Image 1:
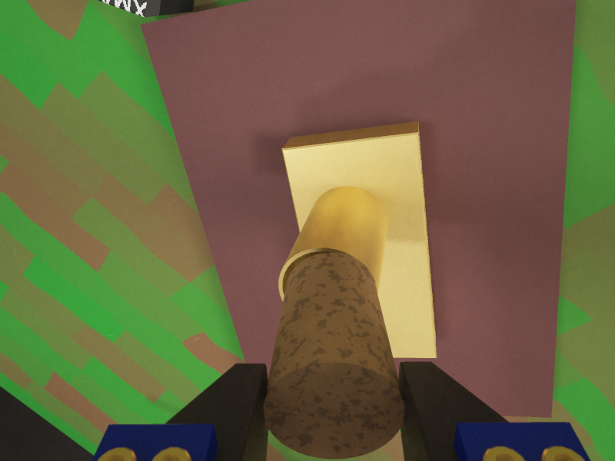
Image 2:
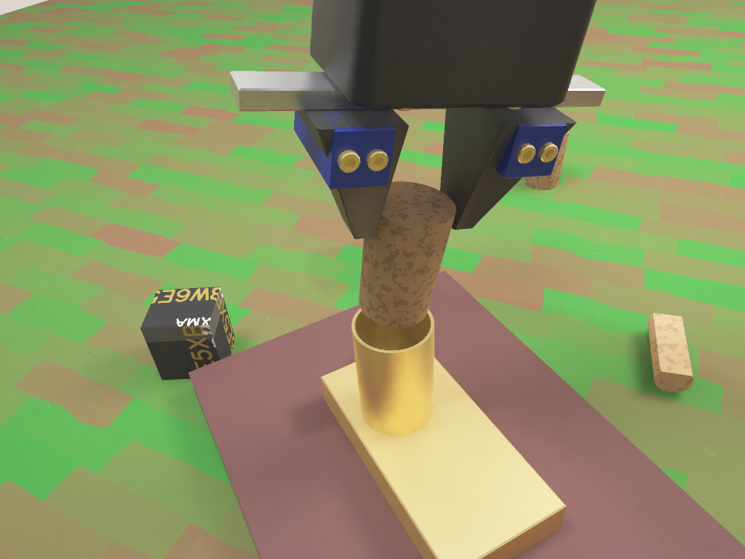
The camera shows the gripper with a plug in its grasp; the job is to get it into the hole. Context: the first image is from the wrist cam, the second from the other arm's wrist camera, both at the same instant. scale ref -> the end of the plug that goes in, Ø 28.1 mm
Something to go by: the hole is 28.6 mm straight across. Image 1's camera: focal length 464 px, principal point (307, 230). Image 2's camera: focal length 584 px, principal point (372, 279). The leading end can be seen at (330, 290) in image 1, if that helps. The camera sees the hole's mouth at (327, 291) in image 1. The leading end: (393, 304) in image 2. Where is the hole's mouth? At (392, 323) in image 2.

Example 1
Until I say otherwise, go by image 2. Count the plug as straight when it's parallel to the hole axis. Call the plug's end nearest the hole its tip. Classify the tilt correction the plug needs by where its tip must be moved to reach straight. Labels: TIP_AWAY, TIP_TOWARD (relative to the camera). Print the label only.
TIP_AWAY
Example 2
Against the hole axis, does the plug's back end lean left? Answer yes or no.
No
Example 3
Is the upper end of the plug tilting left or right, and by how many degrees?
Right, 10 degrees
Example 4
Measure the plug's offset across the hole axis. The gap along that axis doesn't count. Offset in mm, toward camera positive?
-5 mm
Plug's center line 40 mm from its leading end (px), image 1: (333, 400)
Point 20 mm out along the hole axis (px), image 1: (314, 333)
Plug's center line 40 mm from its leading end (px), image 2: (410, 212)
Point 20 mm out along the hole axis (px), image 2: (390, 281)
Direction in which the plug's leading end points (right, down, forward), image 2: [-0.12, 0.80, 0.59]
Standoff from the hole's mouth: 5 mm
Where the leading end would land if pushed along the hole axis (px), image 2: (393, 314)
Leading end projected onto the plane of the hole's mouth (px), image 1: (333, 280)
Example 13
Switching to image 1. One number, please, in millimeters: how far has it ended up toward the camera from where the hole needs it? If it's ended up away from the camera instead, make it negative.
+5 mm
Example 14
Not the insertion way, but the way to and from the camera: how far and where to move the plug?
5 mm farther from the camera
